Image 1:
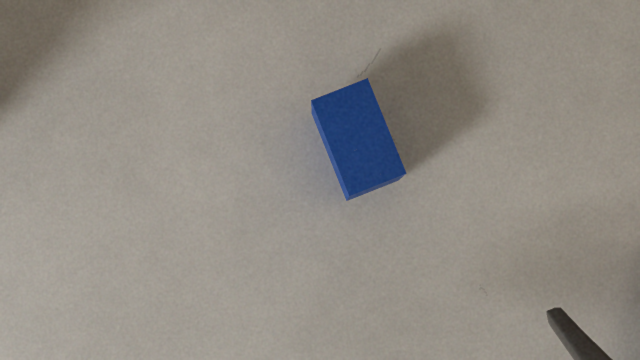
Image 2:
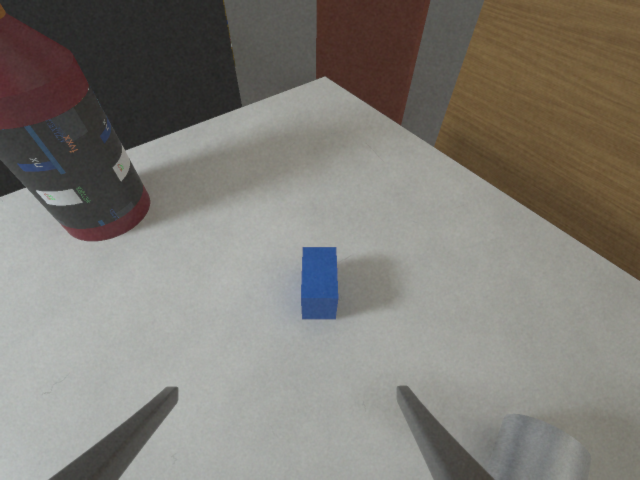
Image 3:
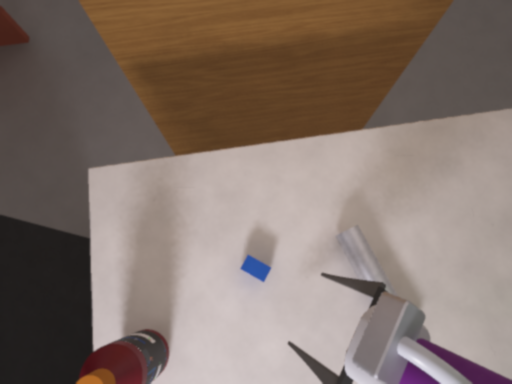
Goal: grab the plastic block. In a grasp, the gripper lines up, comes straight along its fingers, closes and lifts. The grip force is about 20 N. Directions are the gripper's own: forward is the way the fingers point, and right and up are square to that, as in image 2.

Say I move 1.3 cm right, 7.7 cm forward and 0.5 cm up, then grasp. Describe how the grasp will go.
The fingers miss it, and close on air.
